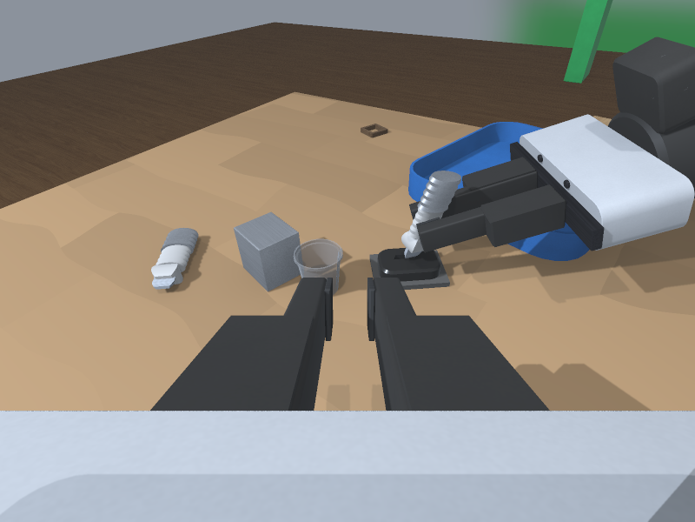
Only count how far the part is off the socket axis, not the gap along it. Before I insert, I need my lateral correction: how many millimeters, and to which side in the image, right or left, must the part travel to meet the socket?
3.6 mm, left
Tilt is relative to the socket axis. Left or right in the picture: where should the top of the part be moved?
Left
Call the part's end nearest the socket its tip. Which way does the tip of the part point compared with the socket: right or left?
Left
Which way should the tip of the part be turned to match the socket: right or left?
Right
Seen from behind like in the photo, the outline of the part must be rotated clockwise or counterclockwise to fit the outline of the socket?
clockwise
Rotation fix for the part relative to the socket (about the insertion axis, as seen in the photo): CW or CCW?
CW
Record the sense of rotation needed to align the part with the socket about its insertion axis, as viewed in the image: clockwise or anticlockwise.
clockwise
